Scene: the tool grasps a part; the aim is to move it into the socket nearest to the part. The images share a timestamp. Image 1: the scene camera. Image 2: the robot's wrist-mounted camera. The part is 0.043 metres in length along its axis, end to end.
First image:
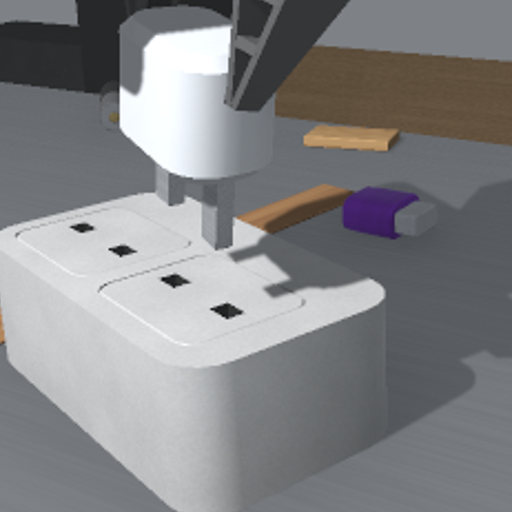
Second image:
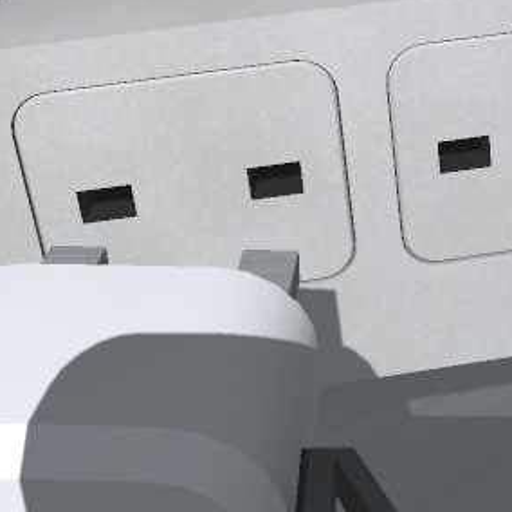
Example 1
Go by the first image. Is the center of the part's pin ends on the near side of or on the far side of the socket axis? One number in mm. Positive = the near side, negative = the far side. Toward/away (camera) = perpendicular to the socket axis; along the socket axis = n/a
0.9
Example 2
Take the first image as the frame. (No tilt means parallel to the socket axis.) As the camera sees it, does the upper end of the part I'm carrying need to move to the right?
No
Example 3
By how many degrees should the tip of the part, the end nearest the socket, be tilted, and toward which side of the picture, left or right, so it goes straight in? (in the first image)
5° to the right
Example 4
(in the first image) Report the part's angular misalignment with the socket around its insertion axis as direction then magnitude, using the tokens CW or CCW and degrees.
CW 5
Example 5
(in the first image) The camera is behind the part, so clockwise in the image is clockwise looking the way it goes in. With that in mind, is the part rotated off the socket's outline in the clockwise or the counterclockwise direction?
It's rotated off in the clockwise direction.
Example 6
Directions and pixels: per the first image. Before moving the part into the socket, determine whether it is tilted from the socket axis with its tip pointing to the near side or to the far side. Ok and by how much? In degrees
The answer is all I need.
8° to the far side
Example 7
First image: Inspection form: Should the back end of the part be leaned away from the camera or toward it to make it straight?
The back end should be leaned 8° away from the camera.
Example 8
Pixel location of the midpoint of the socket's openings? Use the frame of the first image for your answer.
(200, 295)
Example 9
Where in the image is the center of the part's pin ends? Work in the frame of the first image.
(192, 221)
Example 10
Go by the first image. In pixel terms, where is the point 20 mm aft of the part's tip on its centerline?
(194, 136)
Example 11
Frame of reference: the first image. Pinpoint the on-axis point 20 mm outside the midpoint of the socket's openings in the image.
(193, 210)
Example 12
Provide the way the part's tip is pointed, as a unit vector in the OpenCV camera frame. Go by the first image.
[-0.08, 0.90, 0.43]
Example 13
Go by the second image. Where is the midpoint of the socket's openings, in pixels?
(191, 192)
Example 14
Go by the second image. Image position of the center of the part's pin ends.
(177, 260)
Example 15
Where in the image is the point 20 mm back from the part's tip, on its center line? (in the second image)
(129, 374)
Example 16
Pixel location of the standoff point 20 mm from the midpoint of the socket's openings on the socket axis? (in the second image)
(182, 275)
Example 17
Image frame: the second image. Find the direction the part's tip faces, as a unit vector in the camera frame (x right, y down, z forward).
[0.04, -0.39, 0.92]
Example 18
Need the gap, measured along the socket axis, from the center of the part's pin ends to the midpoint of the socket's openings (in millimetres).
18.0
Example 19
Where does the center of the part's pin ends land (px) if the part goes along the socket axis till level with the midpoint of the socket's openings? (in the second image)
(186, 187)
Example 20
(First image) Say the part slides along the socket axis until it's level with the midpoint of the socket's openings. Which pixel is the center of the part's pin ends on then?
(198, 296)
